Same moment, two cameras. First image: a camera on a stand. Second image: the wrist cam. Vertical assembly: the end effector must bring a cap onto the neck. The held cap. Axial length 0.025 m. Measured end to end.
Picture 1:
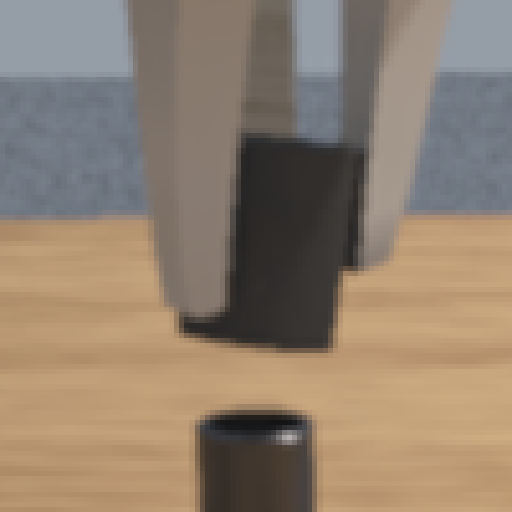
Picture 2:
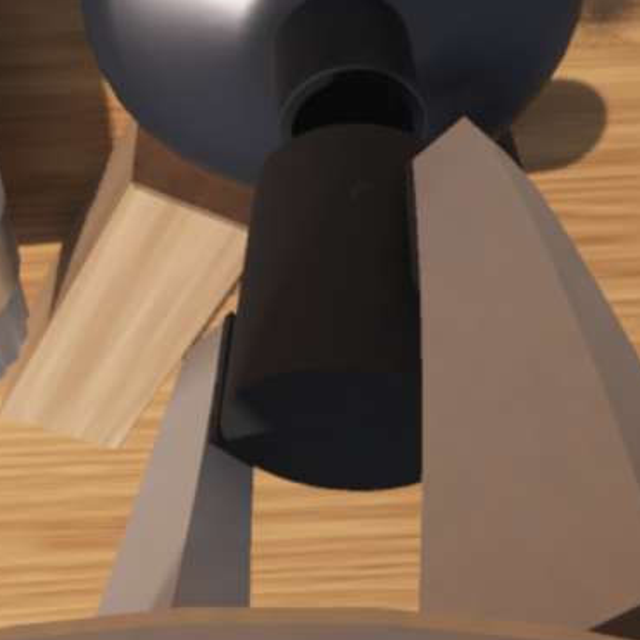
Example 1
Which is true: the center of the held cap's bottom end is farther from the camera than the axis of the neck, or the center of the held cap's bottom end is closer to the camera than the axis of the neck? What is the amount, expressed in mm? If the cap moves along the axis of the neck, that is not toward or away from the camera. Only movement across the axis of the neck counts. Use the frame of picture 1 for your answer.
0 mm
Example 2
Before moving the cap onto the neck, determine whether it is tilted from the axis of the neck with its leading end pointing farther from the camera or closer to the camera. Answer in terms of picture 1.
closer
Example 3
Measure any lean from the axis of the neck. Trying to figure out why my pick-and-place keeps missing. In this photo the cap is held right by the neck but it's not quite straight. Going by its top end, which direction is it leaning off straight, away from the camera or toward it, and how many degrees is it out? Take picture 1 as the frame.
Away from the camera, 9°
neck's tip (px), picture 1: (255, 422)
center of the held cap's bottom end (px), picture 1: (254, 340)
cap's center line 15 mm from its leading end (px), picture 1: (268, 219)
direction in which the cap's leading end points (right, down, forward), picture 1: [-0.12, 0.98, 0.13]
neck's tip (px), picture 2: (352, 131)
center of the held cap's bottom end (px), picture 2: (360, 198)
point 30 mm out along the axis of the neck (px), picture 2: (383, 356)
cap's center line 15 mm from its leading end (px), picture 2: (351, 332)
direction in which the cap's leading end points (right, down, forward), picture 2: [0.08, -0.81, 0.58]
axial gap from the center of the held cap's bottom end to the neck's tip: 11 mm
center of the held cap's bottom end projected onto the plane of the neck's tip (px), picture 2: (351, 130)
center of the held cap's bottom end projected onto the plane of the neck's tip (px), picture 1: (256, 422)
